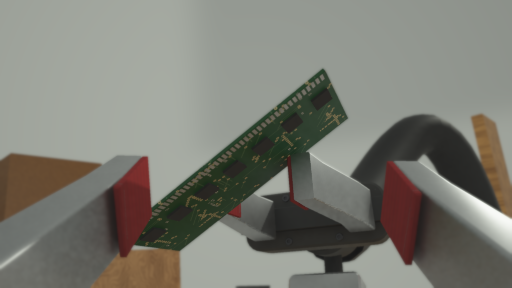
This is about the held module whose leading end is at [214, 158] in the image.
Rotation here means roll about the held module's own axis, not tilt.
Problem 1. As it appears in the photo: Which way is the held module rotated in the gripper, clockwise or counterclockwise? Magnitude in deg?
31° counterclockwise
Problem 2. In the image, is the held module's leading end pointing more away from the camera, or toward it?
toward
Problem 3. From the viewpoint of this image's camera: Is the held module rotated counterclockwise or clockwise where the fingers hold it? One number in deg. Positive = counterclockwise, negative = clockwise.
31
